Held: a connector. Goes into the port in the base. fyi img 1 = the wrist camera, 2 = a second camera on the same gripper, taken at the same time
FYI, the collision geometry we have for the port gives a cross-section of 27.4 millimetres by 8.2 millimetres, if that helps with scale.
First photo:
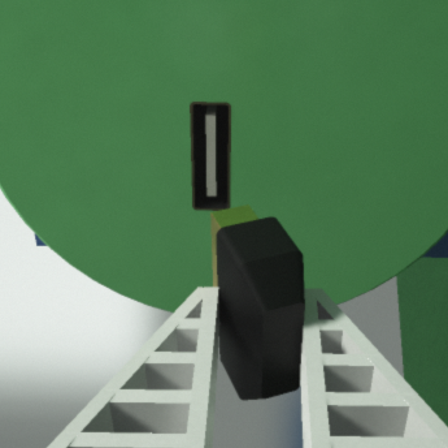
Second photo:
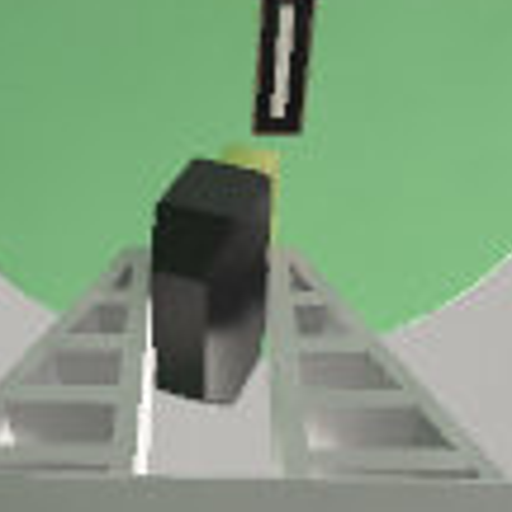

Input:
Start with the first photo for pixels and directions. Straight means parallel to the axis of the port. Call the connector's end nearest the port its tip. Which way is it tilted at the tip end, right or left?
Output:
left

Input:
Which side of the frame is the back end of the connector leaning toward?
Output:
Right

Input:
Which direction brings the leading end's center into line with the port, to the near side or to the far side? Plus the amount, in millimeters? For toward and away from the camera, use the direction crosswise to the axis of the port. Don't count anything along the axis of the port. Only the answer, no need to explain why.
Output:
2.0 mm to the far side

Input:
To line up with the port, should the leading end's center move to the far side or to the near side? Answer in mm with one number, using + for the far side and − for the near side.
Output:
2.0

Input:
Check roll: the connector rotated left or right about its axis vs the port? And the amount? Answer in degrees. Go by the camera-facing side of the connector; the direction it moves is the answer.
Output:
1° left
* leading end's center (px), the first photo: (230, 266)
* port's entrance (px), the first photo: (210, 159)
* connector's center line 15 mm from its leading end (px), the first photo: (259, 314)
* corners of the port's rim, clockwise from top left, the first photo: (192, 104), (228, 105), (227, 208), (194, 207)
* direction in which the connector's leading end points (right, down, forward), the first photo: [-0.34, -0.62, 0.70]
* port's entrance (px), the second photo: (282, 65)
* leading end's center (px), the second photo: (251, 226)
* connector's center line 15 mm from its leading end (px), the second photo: (211, 288)
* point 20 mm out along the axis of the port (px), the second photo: (288, 127)
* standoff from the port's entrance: 44.5 mm
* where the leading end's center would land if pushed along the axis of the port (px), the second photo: (246, 73)
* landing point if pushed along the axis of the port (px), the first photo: (237, 153)
